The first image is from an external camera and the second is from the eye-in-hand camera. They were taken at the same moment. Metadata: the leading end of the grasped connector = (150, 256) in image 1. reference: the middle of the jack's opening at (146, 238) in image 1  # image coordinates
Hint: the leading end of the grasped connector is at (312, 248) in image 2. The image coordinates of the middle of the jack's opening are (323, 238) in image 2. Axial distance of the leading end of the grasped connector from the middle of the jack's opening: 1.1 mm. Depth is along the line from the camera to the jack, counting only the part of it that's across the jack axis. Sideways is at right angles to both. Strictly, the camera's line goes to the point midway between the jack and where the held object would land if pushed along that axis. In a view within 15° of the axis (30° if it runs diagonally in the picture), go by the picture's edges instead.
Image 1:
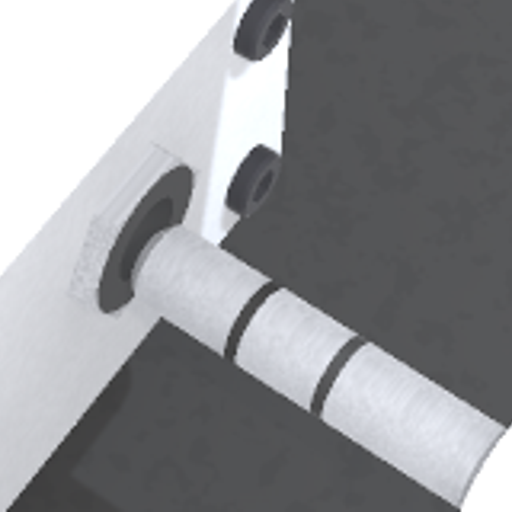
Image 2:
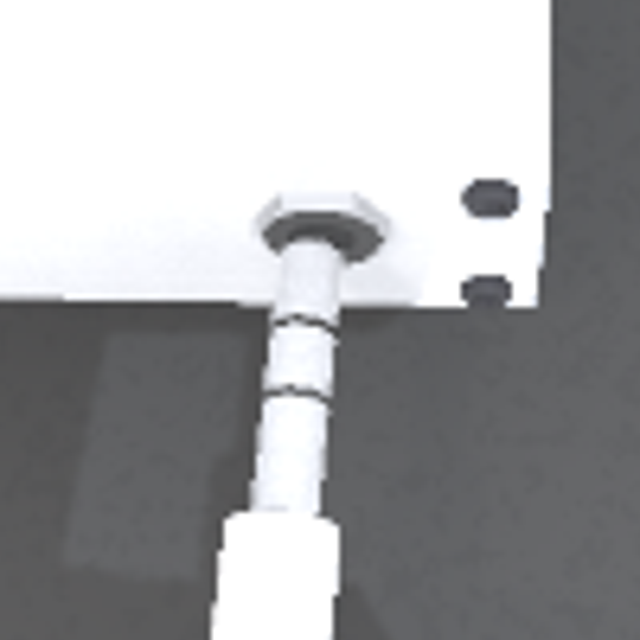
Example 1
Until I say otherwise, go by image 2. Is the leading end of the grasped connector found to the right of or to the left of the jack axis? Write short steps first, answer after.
Tip at (312, 248), jack at (323, 238)
Gap along the axis ≈ 1.1 mm
Pushed straight in, it lands at (312, 238)
Its miss has a component of 10.1 px left
Scale that way ≈ 9.86 px/mm
Offset = 10.1 / 9.86 = 1.0 mm
Answer: Left

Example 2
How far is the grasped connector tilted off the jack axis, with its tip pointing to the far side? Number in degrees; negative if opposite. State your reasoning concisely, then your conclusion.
If it were straight, the grasped connector would be seen about 63° from end-on
It's seen about 63° from end-on
Its tail end leans 63 - 63 = 0°
Answer: 0
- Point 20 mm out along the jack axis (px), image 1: (377, 375)
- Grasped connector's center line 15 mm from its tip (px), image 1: (318, 363)
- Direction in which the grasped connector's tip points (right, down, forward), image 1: [-0.82, -0.45, 0.35]
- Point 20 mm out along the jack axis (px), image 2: (313, 422)
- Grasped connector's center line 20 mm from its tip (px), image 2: (293, 431)
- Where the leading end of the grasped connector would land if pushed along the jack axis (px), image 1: (137, 248)
